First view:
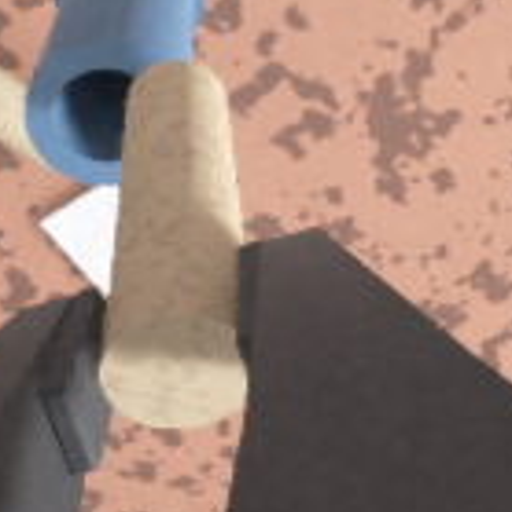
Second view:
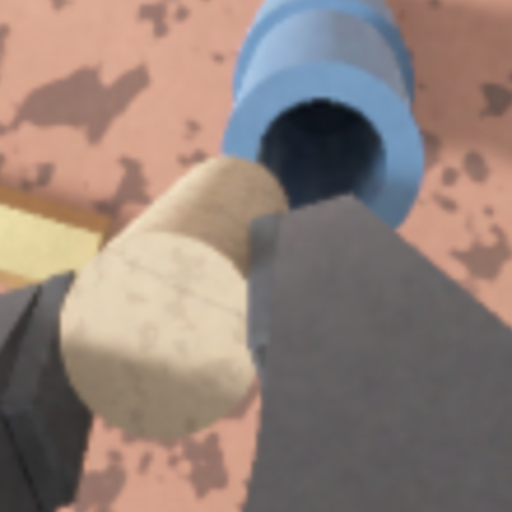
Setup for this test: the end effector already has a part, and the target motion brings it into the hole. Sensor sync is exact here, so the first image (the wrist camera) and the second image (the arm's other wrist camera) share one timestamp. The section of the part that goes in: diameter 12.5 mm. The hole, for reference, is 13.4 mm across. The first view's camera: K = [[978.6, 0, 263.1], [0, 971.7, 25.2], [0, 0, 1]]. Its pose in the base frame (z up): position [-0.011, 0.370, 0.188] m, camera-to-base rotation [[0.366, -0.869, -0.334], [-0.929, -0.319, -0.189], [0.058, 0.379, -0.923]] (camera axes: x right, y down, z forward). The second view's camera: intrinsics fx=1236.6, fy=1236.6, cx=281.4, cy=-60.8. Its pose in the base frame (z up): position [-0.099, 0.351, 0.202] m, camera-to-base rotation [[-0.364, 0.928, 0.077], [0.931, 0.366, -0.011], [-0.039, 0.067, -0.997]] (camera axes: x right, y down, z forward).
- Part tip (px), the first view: (177,101)
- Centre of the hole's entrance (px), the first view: (106,116)
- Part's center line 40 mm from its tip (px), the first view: (179,354)
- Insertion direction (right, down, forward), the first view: [-0.06, -0.38, 0.92]
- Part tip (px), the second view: (229,216)
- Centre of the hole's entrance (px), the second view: (321,162)
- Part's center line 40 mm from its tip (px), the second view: (165,326)
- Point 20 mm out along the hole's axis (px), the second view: (319,220)
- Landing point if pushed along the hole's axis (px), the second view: (233,202)
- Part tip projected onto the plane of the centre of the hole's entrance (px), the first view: (177,84)
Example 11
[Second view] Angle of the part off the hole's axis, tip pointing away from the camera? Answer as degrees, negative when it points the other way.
6
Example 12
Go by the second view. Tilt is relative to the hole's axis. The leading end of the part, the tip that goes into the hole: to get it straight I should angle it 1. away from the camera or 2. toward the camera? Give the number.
2
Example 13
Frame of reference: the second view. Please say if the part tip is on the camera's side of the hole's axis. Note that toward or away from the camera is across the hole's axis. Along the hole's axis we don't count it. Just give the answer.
No
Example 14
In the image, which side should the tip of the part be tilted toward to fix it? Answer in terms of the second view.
Left
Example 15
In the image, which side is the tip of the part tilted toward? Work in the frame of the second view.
Right
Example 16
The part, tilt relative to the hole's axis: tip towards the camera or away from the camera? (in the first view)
Towards
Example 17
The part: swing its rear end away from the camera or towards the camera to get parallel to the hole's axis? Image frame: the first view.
Towards
